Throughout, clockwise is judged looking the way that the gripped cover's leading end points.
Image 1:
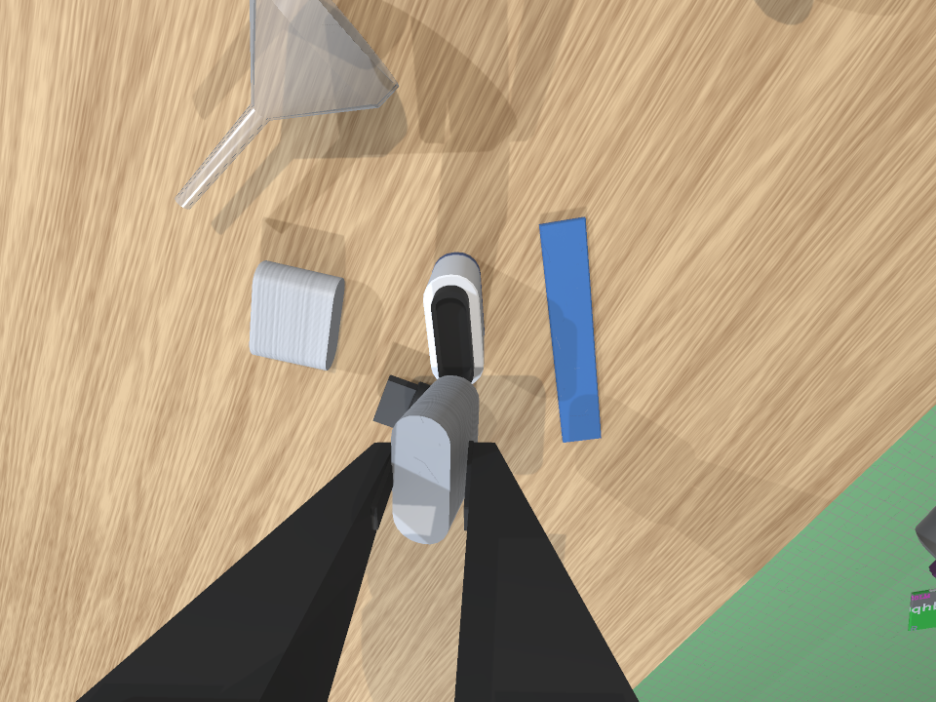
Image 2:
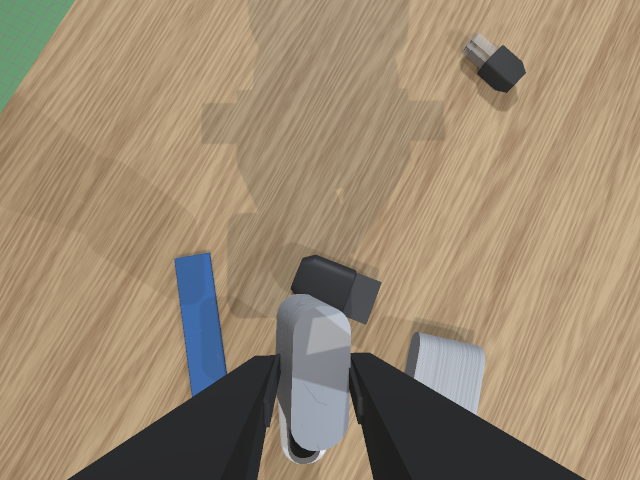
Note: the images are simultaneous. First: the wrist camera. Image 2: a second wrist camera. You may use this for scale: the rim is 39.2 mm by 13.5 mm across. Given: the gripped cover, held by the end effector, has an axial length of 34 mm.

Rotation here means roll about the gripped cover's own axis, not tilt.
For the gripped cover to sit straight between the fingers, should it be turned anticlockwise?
Yes
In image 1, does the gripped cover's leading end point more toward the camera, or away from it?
Away
